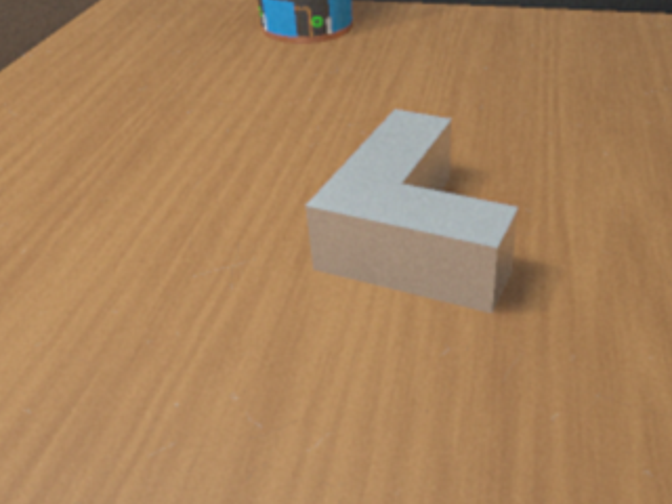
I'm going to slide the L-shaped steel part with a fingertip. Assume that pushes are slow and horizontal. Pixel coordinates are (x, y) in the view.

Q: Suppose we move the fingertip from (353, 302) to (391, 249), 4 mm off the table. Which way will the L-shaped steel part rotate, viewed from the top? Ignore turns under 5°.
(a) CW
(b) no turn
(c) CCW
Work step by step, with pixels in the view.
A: In the view, it goes mostly up.
The center of mass is at (405, 208). Projected to the push's height, it's at (406, 231).
The push's line passes through the center of mass.
Pushing up, through the center of mass, slides it with almost no turn.
Answer: b
